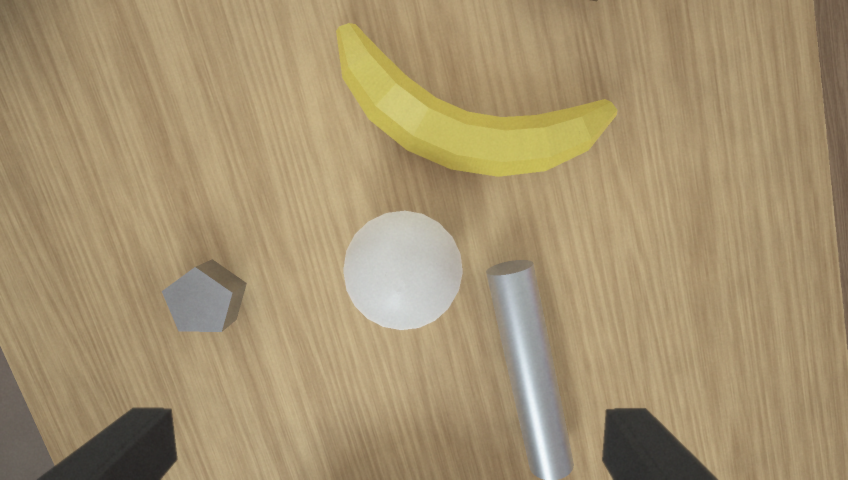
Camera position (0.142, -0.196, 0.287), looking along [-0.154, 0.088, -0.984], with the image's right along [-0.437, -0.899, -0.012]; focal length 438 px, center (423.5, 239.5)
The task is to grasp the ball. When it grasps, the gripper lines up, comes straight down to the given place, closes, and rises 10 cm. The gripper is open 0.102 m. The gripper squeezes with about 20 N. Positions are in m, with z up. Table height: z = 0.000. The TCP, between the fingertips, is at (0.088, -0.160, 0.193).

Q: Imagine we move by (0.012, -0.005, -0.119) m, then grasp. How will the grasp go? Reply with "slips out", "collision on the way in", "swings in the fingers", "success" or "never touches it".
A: never touches it

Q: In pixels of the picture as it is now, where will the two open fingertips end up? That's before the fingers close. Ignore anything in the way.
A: (307, 265) and (510, 264)
